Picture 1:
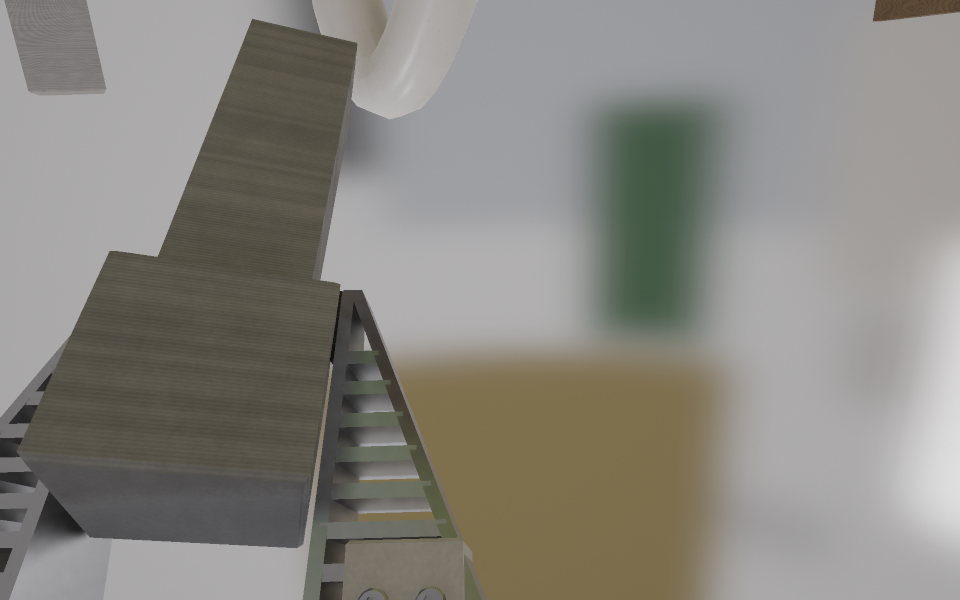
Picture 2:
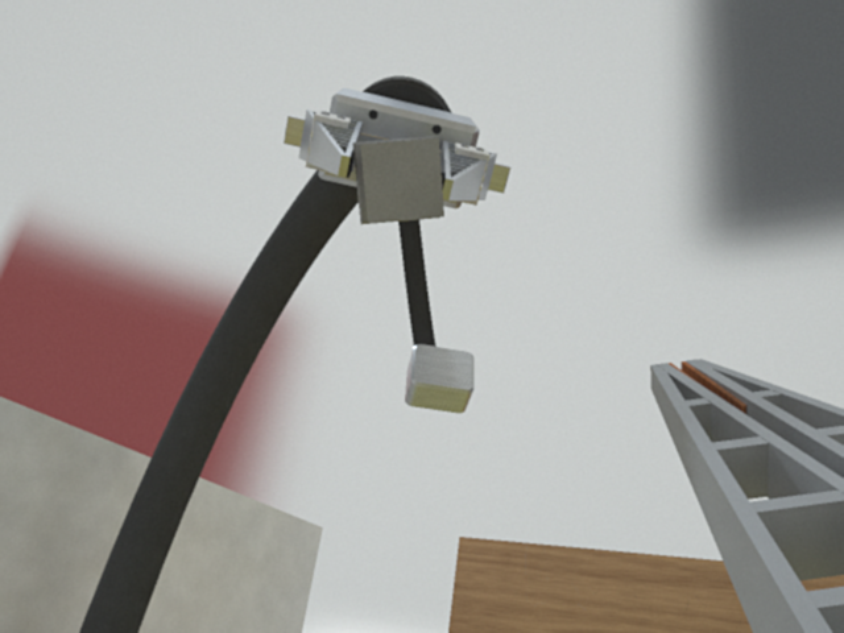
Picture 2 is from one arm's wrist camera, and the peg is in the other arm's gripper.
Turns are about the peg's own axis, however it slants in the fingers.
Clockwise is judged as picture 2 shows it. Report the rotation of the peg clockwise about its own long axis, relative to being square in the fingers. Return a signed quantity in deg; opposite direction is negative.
-17
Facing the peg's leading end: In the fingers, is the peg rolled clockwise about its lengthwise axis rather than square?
no
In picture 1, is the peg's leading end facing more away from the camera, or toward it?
away
